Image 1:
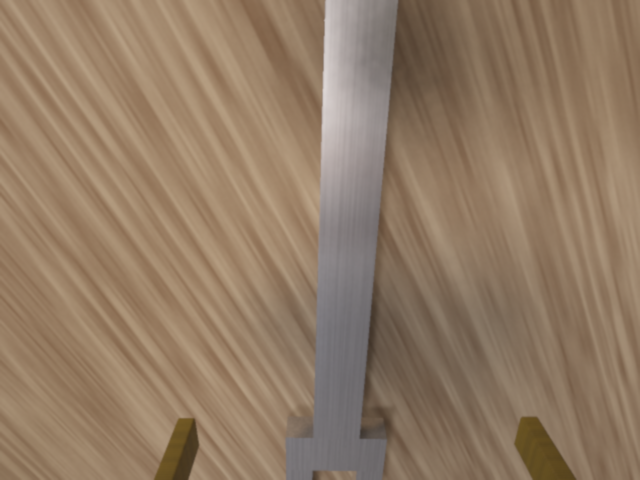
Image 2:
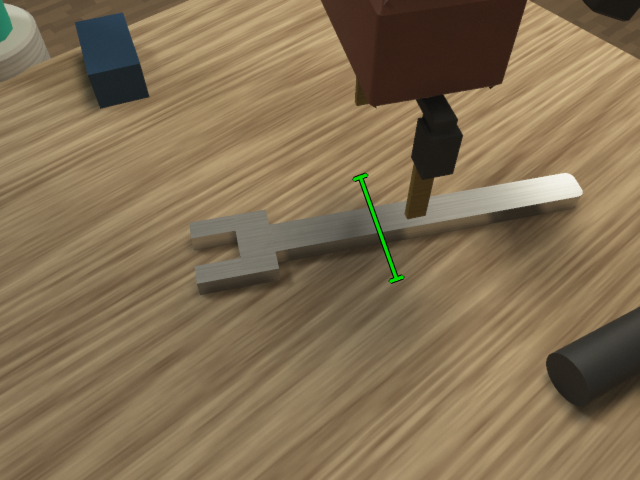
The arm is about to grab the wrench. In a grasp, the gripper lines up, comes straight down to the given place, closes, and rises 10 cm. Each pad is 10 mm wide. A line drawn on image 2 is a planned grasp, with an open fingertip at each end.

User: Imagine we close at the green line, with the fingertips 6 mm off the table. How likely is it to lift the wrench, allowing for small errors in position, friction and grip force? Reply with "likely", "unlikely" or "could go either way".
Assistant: likely

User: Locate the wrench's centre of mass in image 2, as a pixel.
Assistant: (375, 225)
